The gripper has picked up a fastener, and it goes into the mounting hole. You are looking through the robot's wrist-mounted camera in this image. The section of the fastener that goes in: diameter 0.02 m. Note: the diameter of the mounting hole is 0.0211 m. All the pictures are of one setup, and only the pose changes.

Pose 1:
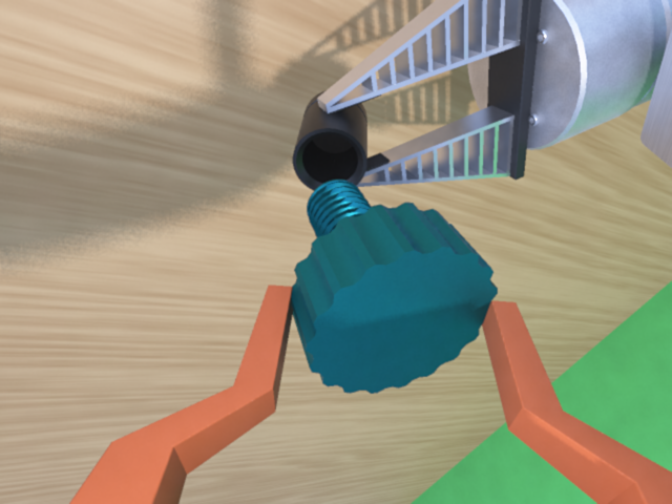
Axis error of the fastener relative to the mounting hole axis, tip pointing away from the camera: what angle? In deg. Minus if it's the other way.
5

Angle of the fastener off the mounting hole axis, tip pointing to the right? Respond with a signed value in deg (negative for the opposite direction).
-20

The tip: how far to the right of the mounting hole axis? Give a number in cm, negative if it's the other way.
0.33

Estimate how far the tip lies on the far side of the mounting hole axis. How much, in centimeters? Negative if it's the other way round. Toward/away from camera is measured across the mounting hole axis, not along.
0.18

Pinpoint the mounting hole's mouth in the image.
[329, 163]

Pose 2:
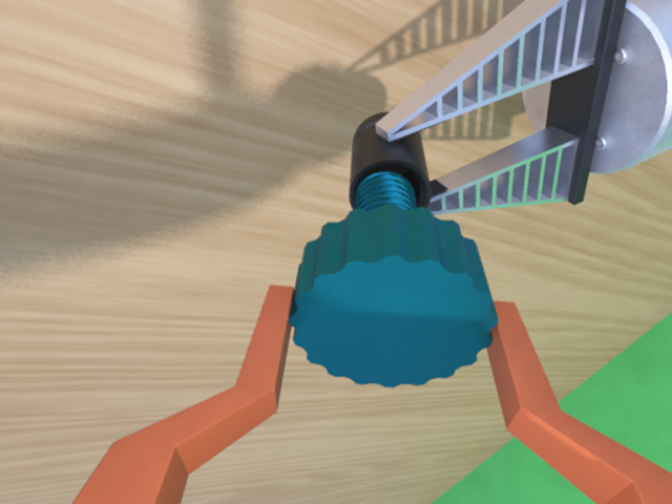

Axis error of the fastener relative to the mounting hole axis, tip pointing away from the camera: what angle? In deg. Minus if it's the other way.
0

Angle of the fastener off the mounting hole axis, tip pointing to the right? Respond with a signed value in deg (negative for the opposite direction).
0

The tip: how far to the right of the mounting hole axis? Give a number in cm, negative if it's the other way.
-0.17

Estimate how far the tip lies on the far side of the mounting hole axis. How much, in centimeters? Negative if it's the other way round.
-0.15

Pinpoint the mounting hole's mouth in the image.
[389, 196]

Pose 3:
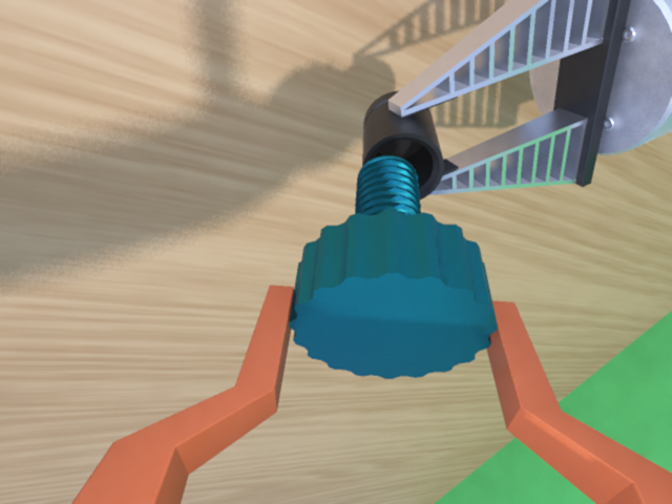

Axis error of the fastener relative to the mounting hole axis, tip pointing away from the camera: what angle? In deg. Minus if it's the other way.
-8

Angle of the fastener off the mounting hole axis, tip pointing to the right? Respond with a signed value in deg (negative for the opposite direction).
2

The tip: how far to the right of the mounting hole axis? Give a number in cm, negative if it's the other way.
-0.54

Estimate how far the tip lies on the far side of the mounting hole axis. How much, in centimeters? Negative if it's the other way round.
-0.34

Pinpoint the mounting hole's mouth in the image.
[402, 171]

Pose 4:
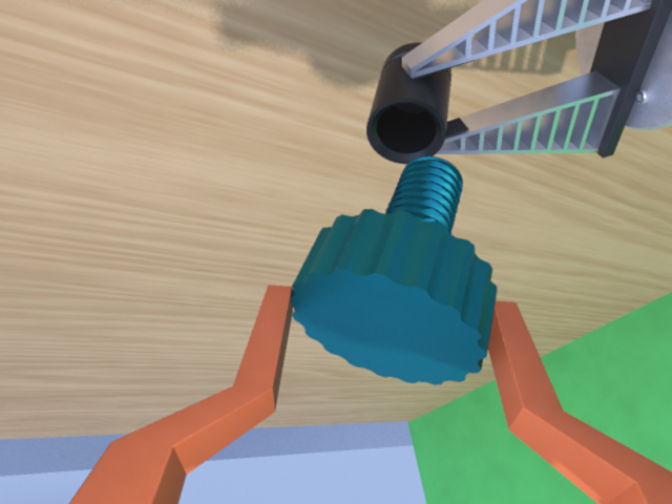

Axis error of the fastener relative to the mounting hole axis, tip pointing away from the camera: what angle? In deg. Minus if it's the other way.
2

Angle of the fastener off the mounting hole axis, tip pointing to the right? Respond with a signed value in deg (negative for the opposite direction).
8

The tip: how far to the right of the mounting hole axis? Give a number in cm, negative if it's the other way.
1.10

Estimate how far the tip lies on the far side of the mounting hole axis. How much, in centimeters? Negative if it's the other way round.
-0.09

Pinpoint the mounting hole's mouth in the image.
[405, 133]

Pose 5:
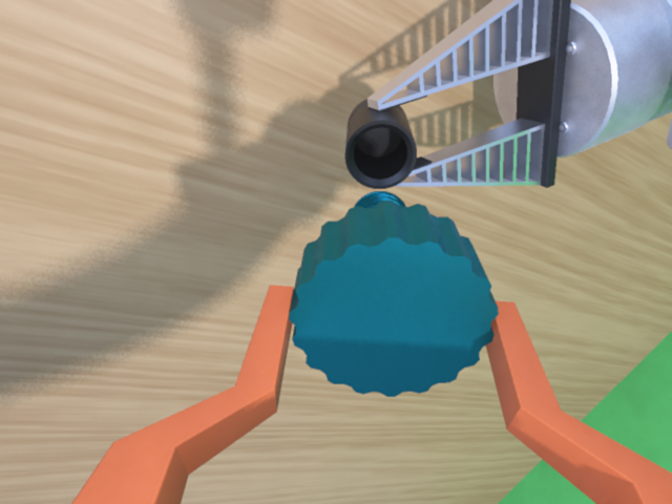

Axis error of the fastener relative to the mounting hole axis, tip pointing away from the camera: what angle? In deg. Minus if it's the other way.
1

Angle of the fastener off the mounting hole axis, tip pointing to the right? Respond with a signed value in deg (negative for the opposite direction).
-1

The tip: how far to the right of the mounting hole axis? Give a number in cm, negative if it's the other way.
-0.27

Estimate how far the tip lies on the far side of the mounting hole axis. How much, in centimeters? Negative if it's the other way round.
1.07

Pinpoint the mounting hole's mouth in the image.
[380, 156]

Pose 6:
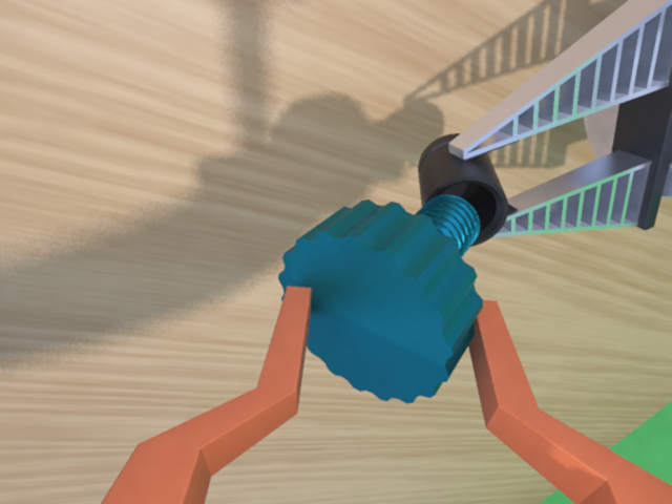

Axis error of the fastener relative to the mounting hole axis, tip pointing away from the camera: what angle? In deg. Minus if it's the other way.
12

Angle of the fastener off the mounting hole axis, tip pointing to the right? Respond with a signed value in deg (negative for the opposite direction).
27

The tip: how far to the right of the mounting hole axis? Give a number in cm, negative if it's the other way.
-0.46

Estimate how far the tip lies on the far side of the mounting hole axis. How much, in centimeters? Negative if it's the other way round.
-0.20

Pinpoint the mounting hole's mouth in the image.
[464, 214]

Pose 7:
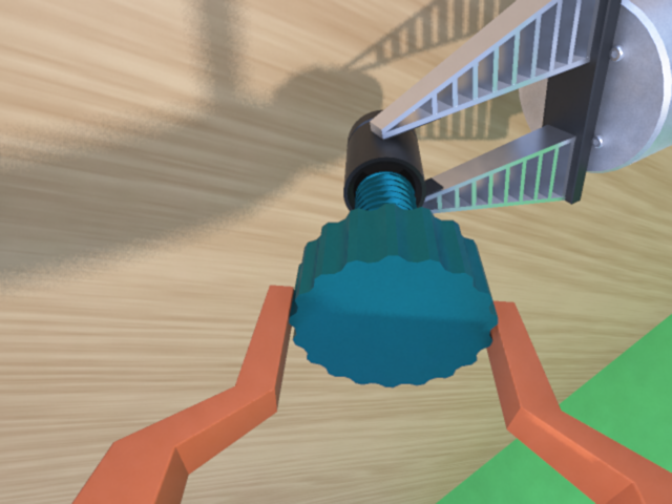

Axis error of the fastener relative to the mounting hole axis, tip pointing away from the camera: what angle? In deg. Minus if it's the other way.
0

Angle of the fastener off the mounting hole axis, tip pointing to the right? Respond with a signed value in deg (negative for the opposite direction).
0

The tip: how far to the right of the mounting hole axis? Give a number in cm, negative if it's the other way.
0.00

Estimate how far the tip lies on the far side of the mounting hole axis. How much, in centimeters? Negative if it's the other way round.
0.00

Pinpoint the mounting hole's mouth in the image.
[384, 194]

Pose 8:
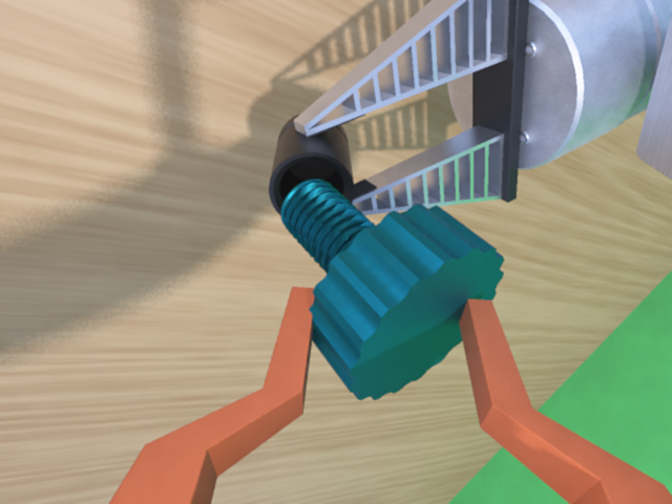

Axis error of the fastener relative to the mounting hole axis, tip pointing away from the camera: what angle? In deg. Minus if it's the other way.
-5

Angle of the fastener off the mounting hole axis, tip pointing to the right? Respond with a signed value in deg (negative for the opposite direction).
-33

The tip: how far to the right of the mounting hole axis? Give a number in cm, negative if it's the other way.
-0.15

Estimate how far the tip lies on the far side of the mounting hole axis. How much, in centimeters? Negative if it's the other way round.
0.15

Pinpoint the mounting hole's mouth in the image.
[311, 192]
